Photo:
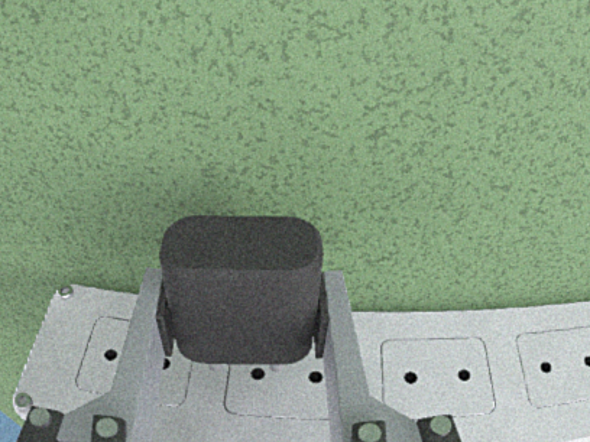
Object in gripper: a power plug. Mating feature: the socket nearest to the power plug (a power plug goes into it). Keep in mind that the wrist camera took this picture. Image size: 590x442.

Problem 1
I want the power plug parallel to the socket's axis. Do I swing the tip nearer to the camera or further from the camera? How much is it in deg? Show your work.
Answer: If it were straight, the power plug would be seen about 25° from end-on
It's seen about 31° from end-on
Its tail end leans 31 - 25 = 6° further from the camera, so its tip points nearer to the camera
So: Further, 6°
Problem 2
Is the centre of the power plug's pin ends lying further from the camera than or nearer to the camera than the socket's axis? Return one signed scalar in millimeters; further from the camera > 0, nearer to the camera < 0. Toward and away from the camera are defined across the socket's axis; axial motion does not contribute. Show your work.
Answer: Tip at (245, 367), socket at (286, 375)
Gap along the axis ≈ 9.4 mm
Pushed straight in, it lands at (247, 379)
Its miss has a component of 2.7 px nearer to the camera
Scale that way ≈ 2.65 px/mm
Offset = 2.7 / 2.65 = 1.0 mm
So: -1.0
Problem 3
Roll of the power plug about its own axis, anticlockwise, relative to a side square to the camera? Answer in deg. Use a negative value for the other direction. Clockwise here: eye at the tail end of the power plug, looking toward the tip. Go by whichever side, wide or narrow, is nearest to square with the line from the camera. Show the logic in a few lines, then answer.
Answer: Across its tip, its midline runs from (208, 366) to (283, 367)
Square to the camera, that would run from (208, 368) to (283, 365)
So it's rolled about 3° clockwise
So: -3
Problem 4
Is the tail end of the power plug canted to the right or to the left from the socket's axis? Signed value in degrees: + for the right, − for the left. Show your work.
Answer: Tip at (245, 367)
50 mm back along its center line: (241, 262)
If it were straight, that would be at (238, 279)
The difference has a component of 3.3 px to the right
At about 4.16 px/mm, that's 3.3 / 4.16 = 0.8 mm
Its tail end leans asin(0.8 / 50) = 1° that way, so its tip points to the left
So: +1
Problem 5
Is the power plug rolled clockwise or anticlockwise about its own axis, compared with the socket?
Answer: Anticlockwise
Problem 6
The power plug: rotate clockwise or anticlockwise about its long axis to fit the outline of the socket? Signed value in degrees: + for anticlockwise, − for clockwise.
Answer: -5
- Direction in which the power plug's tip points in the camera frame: [-0.01, 0.88, 0.47]
